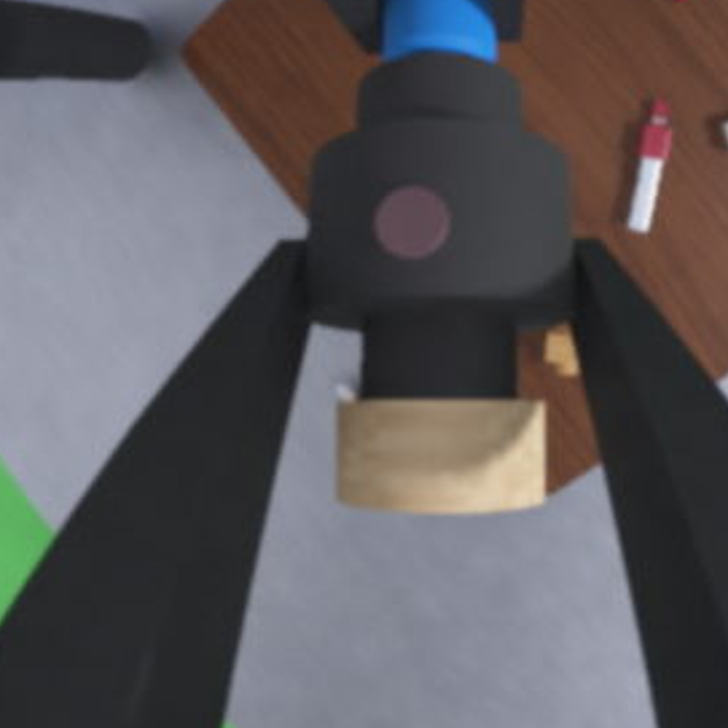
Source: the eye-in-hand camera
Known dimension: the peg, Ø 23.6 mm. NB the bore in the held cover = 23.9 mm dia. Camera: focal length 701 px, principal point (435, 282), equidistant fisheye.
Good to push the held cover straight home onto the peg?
Yes. It's lined up and straight, so push it straight on.
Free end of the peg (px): (439, 70)
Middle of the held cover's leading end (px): (439, 92)
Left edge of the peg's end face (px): (392, 71)
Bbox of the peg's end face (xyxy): [392, 47, 486, 92]
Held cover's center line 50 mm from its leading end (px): (440, 336)
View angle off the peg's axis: 61 degrees
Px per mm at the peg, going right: 4.8
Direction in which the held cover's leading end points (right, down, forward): [0.00, -0.98, 0.20]
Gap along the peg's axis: 5.0 mm
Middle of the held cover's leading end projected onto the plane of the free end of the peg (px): (439, 70)
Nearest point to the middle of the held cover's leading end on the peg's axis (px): (439, 92)
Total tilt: 0 degrees
